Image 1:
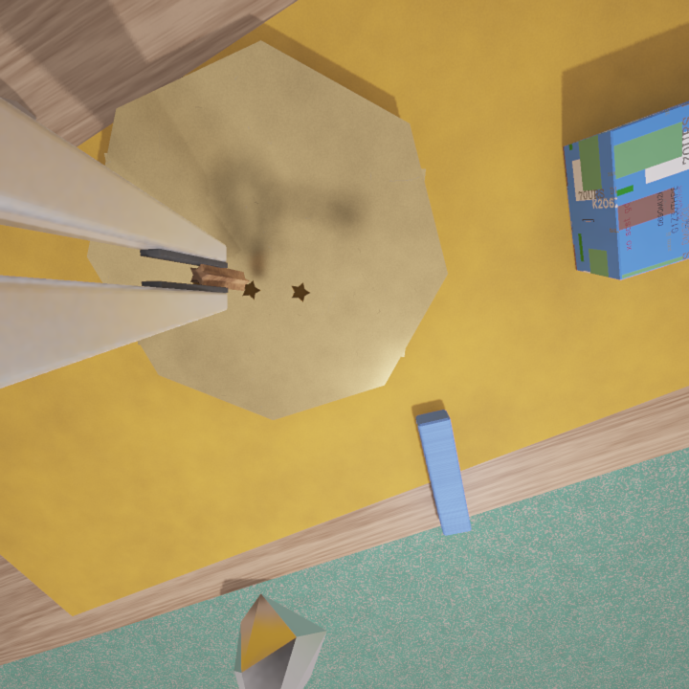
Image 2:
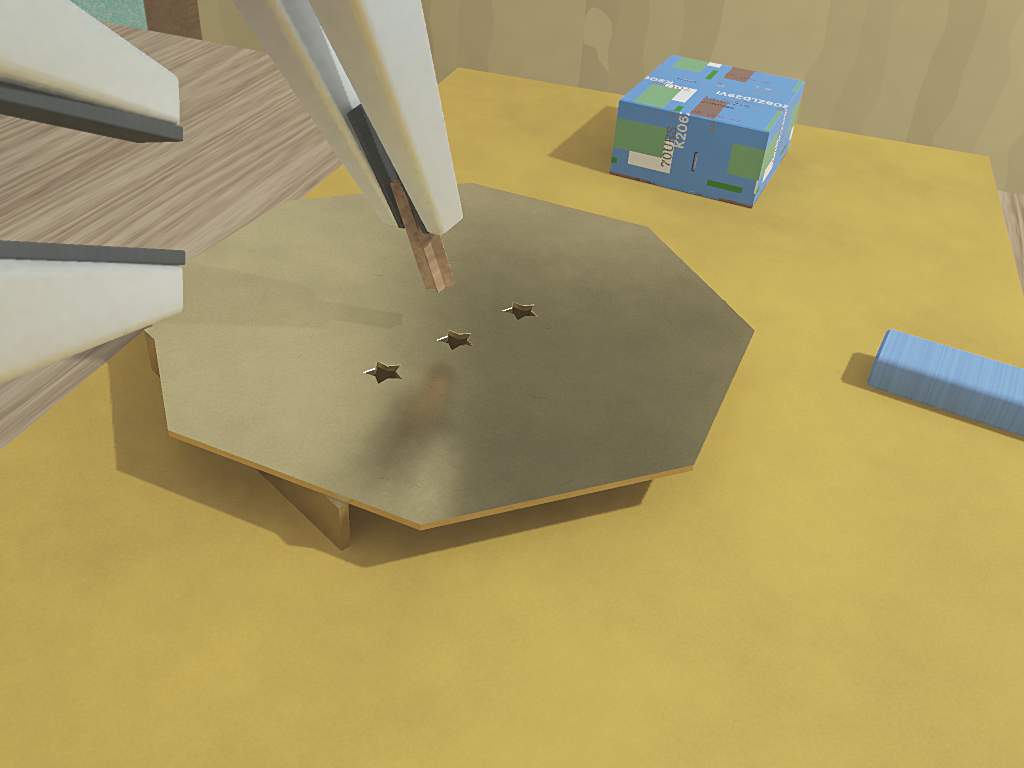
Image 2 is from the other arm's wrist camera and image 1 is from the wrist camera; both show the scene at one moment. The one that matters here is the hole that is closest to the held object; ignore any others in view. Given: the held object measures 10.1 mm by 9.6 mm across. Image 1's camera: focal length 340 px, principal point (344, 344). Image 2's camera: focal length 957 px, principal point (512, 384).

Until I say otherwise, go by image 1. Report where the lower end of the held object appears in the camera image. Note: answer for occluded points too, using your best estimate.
(241, 281)
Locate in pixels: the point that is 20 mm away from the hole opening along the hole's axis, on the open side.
(240, 297)
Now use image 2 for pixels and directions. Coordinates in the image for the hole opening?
(456, 339)
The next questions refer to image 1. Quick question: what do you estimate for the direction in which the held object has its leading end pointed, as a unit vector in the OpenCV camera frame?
[0.19, -0.10, 0.98]
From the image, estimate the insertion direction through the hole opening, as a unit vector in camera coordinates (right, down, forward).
[0.01, -0.35, 0.94]
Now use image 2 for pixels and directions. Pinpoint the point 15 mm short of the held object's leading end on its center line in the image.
(428, 244)
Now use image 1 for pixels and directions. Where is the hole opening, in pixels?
(250, 290)
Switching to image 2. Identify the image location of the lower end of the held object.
(442, 286)
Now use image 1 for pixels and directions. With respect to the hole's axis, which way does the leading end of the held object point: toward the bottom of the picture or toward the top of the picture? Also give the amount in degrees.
Down, 14 degrees
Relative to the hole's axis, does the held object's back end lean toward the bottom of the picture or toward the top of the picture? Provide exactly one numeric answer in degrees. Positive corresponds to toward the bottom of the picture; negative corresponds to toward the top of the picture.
-14
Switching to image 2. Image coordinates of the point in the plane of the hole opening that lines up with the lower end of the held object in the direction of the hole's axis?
(441, 329)
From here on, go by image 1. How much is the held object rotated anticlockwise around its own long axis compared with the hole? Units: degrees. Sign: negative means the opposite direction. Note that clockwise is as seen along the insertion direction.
3
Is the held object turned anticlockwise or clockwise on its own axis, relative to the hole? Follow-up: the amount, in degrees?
Anticlockwise, 3 degrees
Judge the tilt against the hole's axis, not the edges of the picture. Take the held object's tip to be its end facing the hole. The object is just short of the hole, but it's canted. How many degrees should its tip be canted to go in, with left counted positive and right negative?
+11°
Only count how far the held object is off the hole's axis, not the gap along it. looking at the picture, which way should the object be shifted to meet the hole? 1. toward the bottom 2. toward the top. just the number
1
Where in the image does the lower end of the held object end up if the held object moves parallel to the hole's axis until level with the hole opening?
(249, 276)
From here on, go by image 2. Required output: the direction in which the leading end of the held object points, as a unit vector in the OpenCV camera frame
[0.24, 0.80, 0.54]
